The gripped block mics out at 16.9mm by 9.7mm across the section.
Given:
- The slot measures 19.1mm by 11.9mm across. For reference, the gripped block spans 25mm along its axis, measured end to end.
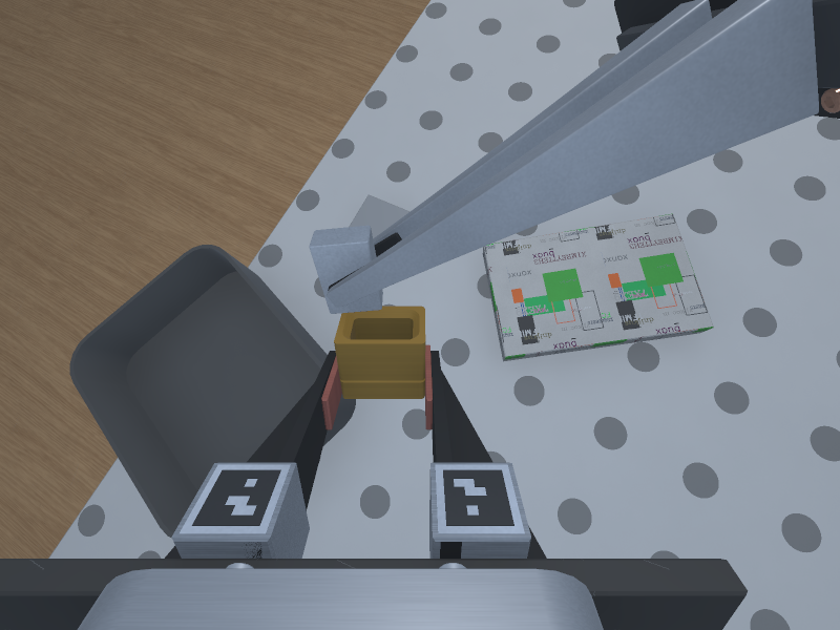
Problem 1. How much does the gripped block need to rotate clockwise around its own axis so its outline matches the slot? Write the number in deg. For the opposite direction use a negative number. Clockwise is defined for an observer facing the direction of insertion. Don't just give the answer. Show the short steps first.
Across its leading end, its midline runs from (331, 305) to (382, 300)
Matched to the slot, that would run from (331, 304) to (382, 301)
So it's rolled about 1° counterclockwise
Final answer: 1

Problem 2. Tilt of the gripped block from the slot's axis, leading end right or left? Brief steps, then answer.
Leading end at (357, 302)
20 mm back along its center line: (344, 250)
If it were straight, that would be at (351, 247)
The difference has a component of 6.9 px left
At about 3.41 px/mm, that's 6.9 / 3.41 = 2.0 mm
Its tail end leans asin(2.0 / 20) = 6° that way, so its leading end points right
Final answer: Right

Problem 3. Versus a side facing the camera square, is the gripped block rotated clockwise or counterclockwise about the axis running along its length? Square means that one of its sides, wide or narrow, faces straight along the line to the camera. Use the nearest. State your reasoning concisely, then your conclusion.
Across its leading end, its midline runs from (331, 305) to (382, 300)
Square to the camera, that would run from (331, 309) to (382, 296)
So it's rolled about 14° clockwise
Final answer: Clockwise

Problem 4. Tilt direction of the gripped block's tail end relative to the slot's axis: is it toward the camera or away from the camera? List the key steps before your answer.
If it were straight, the gripped block would be seen about 57° from end-on
It's seen about 52° from end-on
Its tail end leans 57 - 52 = 5° toward the camera, so its leading end points away from the camera
Final answer: Toward

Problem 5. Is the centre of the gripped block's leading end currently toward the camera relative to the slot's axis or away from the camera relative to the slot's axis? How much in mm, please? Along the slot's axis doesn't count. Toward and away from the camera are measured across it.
Away, 11.0 mm

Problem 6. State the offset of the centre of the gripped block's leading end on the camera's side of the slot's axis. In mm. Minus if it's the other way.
-11.0
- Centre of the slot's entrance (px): (382, 323)
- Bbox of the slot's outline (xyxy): [348, 312, 413, 335]
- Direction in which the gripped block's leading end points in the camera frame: [0.09, 0.75, 0.66]
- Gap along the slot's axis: 1.3 mm
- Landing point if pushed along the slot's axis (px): (357, 306)
